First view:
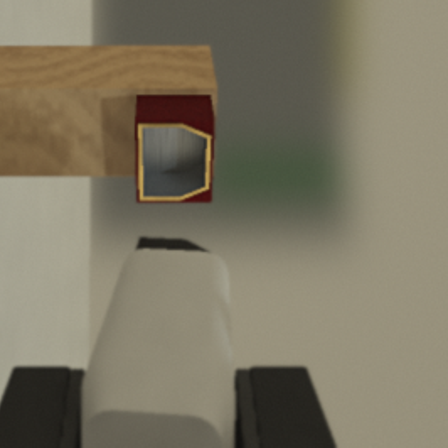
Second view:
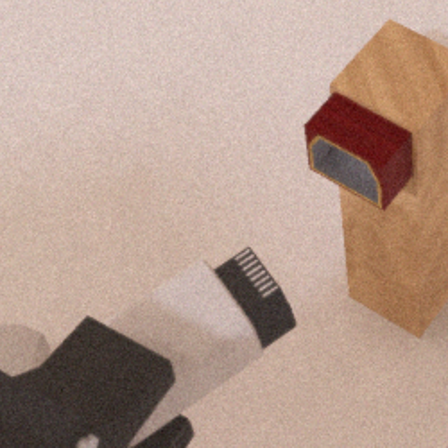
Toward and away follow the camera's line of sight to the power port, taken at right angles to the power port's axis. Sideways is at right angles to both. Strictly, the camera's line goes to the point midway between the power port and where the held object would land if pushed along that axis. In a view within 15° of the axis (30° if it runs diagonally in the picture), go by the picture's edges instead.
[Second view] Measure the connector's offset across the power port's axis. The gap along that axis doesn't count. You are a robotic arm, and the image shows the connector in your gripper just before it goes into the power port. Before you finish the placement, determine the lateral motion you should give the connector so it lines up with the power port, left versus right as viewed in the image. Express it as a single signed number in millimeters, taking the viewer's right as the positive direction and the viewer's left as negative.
-4 mm
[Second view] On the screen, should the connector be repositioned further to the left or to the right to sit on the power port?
It should be repositioned further to the left.
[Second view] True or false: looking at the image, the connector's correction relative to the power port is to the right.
False
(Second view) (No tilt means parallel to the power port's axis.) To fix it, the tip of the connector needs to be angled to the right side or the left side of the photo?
It needs to be angled to the left side.
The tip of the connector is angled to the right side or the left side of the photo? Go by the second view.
It is angled to the right side.
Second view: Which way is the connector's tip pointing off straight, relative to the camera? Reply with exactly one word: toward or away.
toward
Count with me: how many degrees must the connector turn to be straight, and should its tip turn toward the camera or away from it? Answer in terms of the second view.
13 degrees, away from the camera.
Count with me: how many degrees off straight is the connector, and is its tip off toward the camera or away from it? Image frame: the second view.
13 degrees, toward the camera.
